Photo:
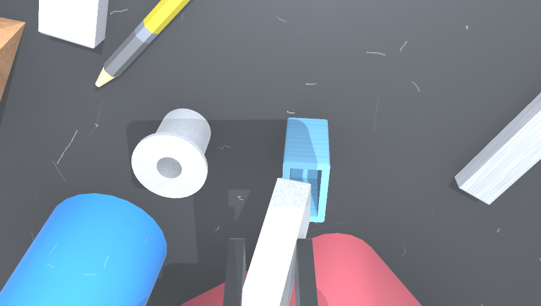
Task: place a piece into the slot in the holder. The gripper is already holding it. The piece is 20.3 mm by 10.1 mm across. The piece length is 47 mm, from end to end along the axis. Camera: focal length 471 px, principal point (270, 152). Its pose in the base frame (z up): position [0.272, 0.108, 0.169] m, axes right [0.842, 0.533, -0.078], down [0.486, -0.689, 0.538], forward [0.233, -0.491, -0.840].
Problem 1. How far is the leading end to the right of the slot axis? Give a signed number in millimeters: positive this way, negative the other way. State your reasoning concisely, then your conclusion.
Leading end at (295, 197), slot at (304, 193)
Gap along the axis ≈ 19.6 mm
Pushed straight in, it lands at (297, 162)
Its miss has a component of 8.5 px left
Scale that way ≈ 2.82 px/mm
Offset = 8.5 / 2.82 = 3.0 mm
Final answer: -3.0
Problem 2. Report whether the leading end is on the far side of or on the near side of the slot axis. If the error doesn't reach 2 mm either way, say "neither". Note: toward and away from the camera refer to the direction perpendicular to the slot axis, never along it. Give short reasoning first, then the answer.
Leading end at (295, 197), slot at (304, 193)
Gap along the axis ≈ 19.6 mm
Pushed straight in, it lands at (297, 162)
Its miss has a component of 30.0 px to the near side
Scale that way ≈ 2.29 px/mm
Offset = 30.0 / 2.29 = 13.1 mm
Final answer: Near side
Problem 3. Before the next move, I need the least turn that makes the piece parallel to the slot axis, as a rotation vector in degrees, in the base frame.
[-22, -1, 0]
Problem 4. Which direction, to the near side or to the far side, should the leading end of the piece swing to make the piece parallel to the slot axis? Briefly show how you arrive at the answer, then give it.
Leading end at (295, 197)
30 mm back along its center line: (270, 286)
If it were straight, that would be at (291, 268)
The difference has a component of 25.1 px to the far side
At about 2.61 px/mm, that's 25.1 / 2.61 = 9.6 mm
Its tail end leans asin(9.6 / 30) = 19° that way, so its leading end points to the near side
Final answer: Far side
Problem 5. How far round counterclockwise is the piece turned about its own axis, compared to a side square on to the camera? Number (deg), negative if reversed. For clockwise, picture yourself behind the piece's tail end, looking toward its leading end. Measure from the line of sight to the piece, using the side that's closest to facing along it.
+9
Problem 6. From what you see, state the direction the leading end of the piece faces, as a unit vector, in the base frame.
[-0.01, 0.37, -0.93]
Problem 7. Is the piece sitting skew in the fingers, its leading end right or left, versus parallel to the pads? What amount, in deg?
15 degrees right
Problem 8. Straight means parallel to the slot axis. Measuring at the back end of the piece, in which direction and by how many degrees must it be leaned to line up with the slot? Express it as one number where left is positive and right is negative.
-11°
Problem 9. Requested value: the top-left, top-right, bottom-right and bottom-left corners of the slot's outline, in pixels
(290, 168), (322, 170), (317, 216), (288, 214)
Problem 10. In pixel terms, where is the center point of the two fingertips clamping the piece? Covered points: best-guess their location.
(270, 258)
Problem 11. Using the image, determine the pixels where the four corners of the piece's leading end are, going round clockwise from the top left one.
(281, 177), (308, 183), (308, 215), (283, 210)
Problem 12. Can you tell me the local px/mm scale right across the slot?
2.8
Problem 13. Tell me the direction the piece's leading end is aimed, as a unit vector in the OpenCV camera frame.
[0.26, -0.76, 0.59]
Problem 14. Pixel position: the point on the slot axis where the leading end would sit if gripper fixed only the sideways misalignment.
(303, 229)
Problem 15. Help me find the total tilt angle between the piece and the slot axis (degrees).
22
